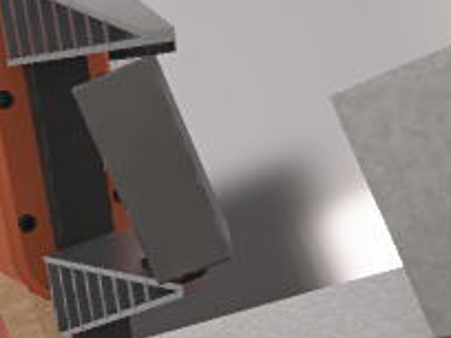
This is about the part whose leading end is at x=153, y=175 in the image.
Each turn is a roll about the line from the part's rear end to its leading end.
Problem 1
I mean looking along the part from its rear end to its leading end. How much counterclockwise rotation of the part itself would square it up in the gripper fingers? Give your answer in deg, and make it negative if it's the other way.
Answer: 15
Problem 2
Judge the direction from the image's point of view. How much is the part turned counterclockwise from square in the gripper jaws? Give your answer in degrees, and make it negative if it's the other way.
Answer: 15
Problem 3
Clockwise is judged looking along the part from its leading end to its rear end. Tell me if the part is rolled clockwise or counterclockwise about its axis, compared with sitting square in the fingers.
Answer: Counterclockwise
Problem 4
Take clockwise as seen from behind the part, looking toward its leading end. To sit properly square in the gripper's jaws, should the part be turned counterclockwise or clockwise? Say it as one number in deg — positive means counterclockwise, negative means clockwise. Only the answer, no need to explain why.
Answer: 15
